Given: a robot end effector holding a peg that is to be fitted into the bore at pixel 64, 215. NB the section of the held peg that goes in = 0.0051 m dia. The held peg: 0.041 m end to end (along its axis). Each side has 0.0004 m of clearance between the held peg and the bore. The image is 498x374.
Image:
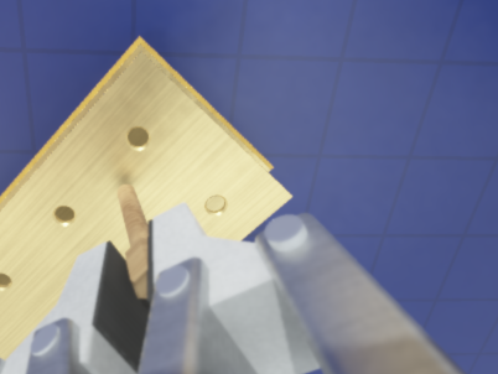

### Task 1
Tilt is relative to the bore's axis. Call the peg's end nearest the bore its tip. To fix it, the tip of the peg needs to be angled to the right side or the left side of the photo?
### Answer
It needs to be angled to the right side.

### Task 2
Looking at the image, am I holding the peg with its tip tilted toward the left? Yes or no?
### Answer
Yes

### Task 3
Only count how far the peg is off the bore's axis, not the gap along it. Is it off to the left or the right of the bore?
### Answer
right

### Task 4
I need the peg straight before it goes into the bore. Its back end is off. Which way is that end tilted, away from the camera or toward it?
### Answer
Toward the camera.

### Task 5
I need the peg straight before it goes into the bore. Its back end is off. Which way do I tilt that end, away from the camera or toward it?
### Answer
Away from the camera.

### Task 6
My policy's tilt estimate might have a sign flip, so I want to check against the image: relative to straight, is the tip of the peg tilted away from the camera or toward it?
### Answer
The tip is tilted away from the camera.

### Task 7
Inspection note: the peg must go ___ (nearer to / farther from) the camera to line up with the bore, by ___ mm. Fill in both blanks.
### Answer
Farther from, 13 mm
